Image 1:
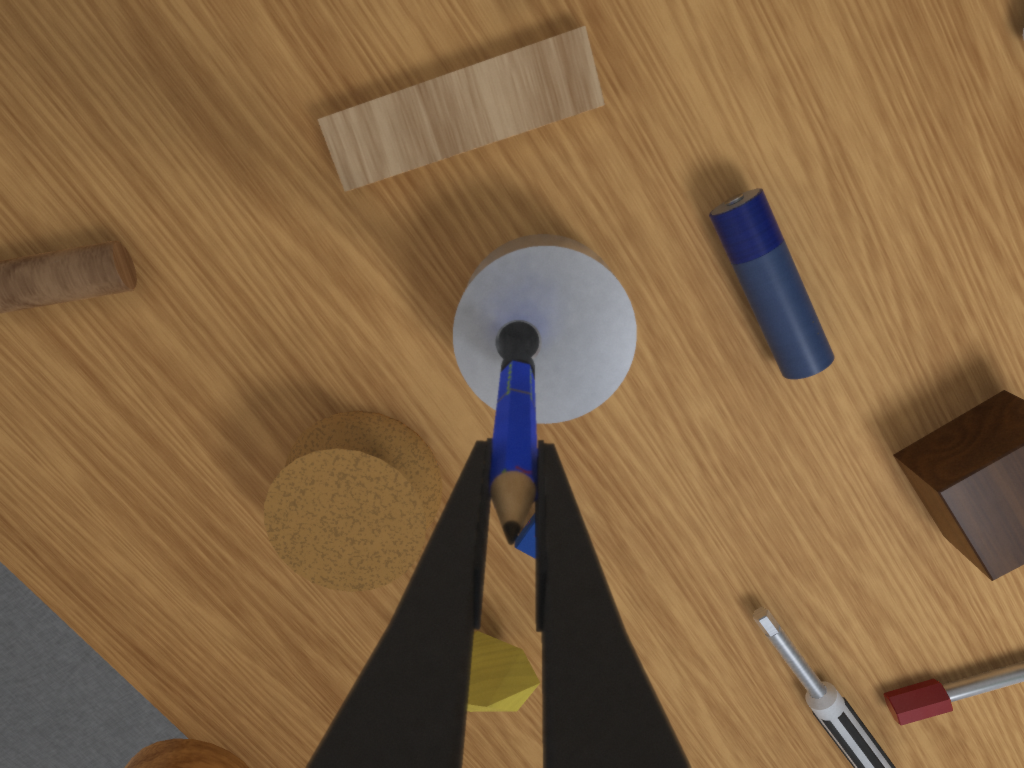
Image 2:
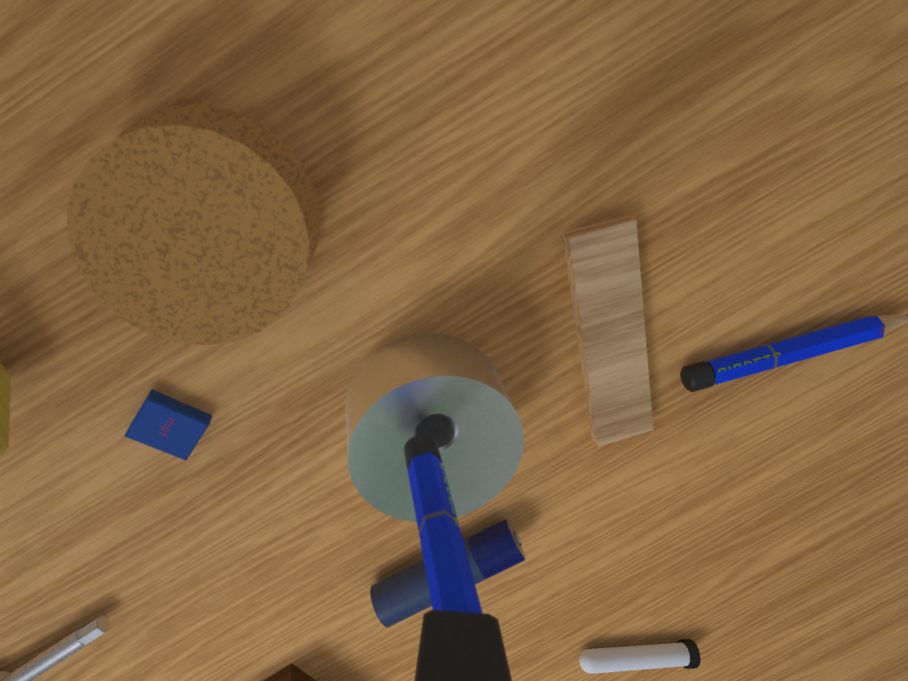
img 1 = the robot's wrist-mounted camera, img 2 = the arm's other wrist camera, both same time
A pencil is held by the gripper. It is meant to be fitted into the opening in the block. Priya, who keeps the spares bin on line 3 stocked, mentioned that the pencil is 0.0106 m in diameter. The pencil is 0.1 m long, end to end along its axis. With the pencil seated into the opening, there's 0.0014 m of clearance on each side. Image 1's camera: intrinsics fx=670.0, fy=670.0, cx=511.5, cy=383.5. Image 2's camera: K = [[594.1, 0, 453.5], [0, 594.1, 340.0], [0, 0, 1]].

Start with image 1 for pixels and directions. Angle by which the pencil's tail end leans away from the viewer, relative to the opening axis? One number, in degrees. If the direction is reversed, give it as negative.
0

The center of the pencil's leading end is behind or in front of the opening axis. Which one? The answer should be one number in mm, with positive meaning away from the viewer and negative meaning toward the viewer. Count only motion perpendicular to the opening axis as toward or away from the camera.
5.9

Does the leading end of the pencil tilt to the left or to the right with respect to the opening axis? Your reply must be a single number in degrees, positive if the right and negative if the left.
0

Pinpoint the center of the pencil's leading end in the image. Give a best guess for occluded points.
(518, 366)

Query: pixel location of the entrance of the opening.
(518, 342)

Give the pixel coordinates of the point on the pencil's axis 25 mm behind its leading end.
(516, 393)

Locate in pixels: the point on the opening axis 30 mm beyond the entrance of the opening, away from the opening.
(517, 371)

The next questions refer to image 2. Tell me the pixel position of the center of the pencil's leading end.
(420, 446)

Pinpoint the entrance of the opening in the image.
(435, 433)

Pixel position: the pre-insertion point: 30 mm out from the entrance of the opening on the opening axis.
(452, 494)

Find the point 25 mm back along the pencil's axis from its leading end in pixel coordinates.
(432, 500)

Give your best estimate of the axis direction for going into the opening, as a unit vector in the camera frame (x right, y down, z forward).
[-0.18, -0.44, 0.88]

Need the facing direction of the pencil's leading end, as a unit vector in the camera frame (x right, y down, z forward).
[-0.18, -0.44, 0.88]

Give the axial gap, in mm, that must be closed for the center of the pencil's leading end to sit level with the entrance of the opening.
7.1 mm

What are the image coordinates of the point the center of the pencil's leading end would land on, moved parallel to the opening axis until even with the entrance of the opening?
(417, 433)

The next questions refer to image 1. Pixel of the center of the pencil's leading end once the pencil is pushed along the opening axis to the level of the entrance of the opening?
(518, 360)
